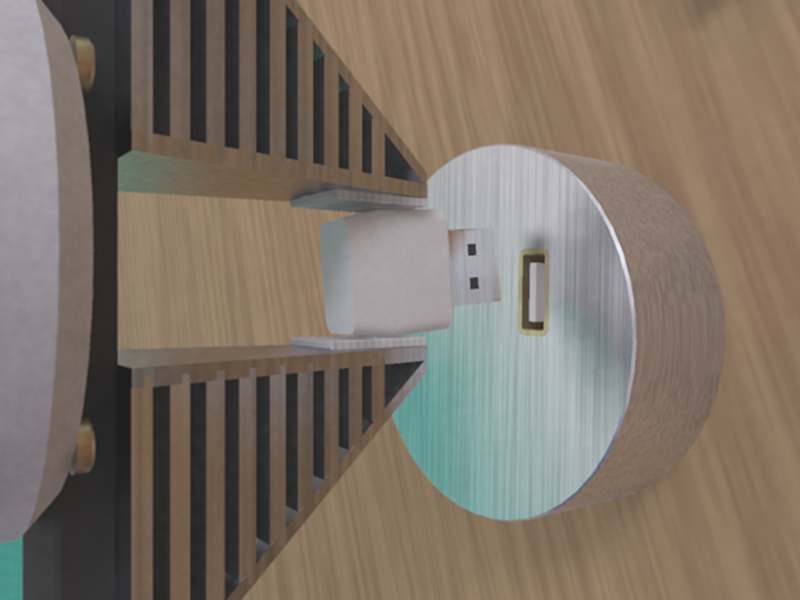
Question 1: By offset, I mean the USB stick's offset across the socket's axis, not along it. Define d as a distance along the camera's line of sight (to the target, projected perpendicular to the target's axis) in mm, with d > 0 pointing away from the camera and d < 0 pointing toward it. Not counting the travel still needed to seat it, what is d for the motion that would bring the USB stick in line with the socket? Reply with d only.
-5.0
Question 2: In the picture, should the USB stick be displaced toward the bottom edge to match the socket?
Yes
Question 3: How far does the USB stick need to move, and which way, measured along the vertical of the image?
4.2 mm toward the bottom
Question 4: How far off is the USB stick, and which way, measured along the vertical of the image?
4.2 mm toward the top
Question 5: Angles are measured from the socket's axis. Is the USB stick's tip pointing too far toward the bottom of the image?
No
